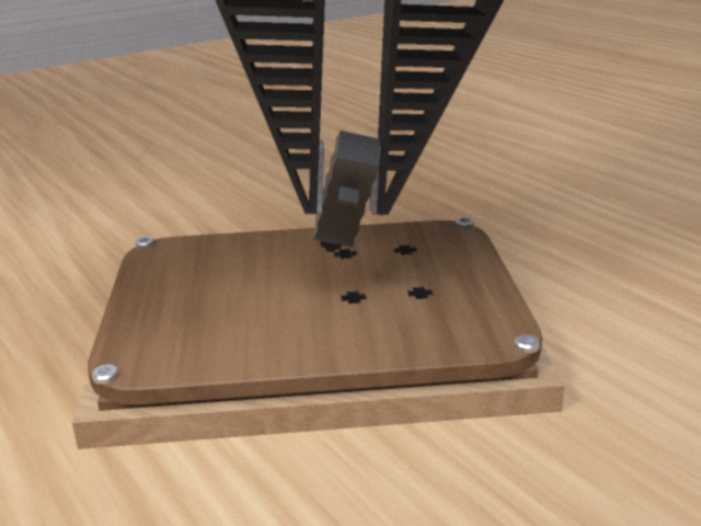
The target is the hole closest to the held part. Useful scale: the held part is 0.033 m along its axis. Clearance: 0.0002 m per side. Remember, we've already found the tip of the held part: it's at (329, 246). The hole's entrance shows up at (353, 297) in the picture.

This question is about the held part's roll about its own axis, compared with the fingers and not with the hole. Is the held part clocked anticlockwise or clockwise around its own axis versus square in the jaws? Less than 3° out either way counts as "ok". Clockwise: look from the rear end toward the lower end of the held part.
Clockwise

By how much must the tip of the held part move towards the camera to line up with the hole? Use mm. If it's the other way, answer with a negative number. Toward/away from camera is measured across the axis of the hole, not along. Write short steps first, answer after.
Lower end at (329, 246), hole at (353, 297)
Gap along the axis ≈ 14.6 mm
Pushed straight in, it lands at (331, 297)
Its miss has a component of 0.6 px further from the camera
Scale that way ≈ 1.89 px/mm
Offset = 0.6 / 1.89 = 0.3 mm
Final answer: 0.3

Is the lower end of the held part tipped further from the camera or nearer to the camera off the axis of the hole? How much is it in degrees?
22° further

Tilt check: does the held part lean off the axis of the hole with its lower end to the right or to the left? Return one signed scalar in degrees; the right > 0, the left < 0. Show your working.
Lower end at (329, 246)
30 mm back along its center line: (356, 156)
If it were straight, that would be at (324, 131)
The difference has a component of 30.2 px to the right
At about 4.36 px/mm, that's 30.2 / 4.36 = 6.9 mm
Its rear end leans asin(6.9 / 30) = 13° that way, so its lower end points to the left
Final answer: -13

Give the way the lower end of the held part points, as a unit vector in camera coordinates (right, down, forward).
[-0.22, 0.66, 0.72]

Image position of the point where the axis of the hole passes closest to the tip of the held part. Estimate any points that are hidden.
(352, 246)
